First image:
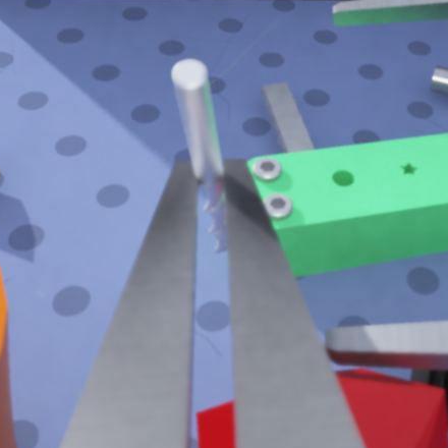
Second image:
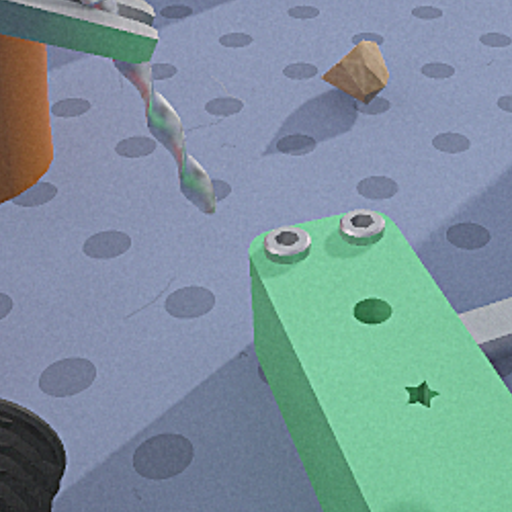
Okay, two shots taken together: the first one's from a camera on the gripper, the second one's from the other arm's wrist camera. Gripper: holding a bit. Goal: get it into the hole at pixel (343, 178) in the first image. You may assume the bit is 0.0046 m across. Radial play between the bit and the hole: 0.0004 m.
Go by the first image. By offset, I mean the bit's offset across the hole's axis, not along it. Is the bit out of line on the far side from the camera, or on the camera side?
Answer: On the camera side, 22.9 mm.
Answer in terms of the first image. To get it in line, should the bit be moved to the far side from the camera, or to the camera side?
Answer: To the far side from the camera, 22.9 mm.
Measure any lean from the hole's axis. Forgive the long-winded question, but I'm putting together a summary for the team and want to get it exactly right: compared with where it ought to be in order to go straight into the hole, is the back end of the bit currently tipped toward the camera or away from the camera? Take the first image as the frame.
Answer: Toward
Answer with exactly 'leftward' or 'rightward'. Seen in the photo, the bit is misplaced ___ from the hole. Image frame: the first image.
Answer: leftward
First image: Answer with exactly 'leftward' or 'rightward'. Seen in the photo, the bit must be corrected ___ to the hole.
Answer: rightward
